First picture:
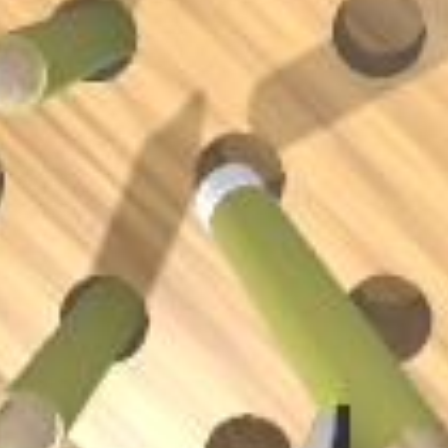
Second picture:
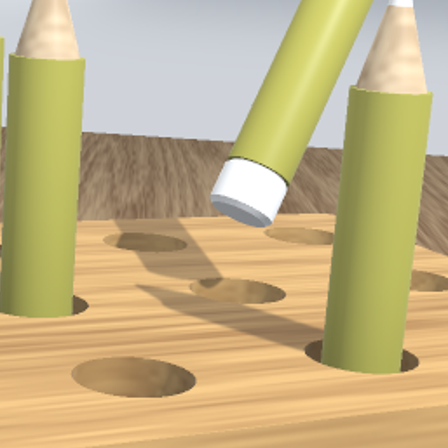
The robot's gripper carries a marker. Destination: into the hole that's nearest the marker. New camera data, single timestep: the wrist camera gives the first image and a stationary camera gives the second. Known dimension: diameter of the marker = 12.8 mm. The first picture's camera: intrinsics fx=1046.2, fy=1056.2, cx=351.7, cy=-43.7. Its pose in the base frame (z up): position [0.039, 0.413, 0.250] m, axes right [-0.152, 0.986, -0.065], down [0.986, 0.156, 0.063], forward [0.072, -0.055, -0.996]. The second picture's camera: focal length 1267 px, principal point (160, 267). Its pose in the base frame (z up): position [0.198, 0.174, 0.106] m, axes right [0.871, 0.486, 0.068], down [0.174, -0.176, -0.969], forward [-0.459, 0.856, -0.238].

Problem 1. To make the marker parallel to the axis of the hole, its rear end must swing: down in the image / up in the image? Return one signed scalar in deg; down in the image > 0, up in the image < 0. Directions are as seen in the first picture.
-12
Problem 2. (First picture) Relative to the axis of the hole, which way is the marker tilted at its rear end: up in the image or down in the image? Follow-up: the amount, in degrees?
Down, 12°
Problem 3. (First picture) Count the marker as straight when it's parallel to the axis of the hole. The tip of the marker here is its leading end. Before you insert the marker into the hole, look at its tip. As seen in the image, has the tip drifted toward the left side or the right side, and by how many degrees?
The left side, 28 degrees
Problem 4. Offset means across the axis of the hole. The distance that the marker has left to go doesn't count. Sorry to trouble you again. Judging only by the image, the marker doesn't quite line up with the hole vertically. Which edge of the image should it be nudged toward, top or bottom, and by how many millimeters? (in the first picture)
Bottom, 1.2 mm
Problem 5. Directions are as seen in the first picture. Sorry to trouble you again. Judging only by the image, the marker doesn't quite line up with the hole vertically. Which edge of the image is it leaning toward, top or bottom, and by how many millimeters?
Top, 1.2 mm
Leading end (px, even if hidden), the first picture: (227, 193)
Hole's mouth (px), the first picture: (239, 178)
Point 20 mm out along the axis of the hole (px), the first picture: (220, 208)
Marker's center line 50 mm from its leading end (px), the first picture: (334, 352)
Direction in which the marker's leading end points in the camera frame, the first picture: [-0.41, -0.26, 0.87]
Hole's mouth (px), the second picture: (237, 290)
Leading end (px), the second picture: (238, 214)
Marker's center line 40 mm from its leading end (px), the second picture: (323, 31)
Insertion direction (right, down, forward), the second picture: [-0.07, 0.97, 0.24]
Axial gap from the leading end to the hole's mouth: 14.6 mm
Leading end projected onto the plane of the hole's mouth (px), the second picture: (232, 289)
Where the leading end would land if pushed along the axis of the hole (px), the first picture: (241, 172)
